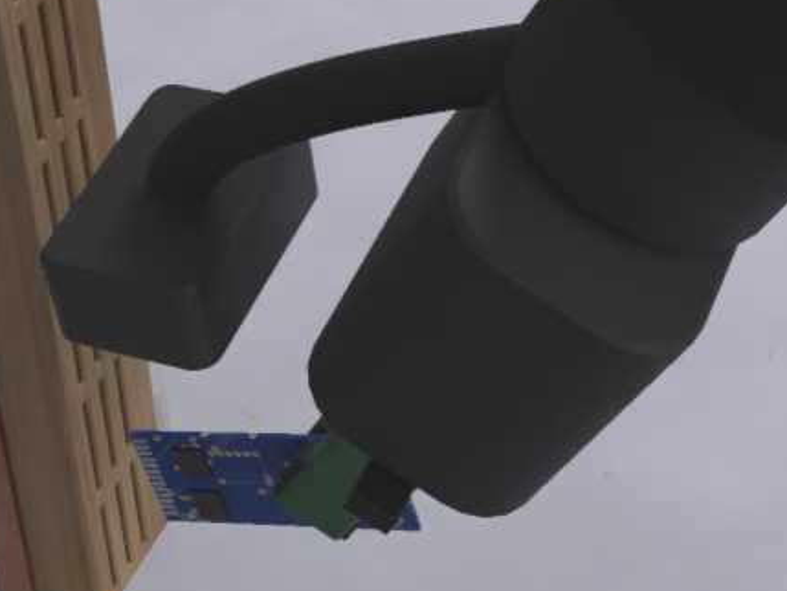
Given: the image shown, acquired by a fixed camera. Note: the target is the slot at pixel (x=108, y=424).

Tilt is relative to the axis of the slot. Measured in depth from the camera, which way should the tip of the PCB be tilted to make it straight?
Toward the camera
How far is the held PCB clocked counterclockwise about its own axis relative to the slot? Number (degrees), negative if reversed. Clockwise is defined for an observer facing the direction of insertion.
3
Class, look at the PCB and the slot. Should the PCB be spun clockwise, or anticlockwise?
clockwise
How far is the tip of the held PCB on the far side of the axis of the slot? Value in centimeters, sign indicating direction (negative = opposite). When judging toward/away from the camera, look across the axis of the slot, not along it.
-0.81
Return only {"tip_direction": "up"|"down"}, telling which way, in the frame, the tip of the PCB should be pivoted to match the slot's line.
{"tip_direction": "up"}
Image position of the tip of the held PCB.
(149, 476)
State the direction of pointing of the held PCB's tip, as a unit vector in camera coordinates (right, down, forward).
[-0.89, 0.01, 0.46]
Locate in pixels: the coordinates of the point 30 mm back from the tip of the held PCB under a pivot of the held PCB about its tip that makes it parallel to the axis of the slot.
(265, 508)
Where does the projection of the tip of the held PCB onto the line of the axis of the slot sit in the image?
(172, 441)
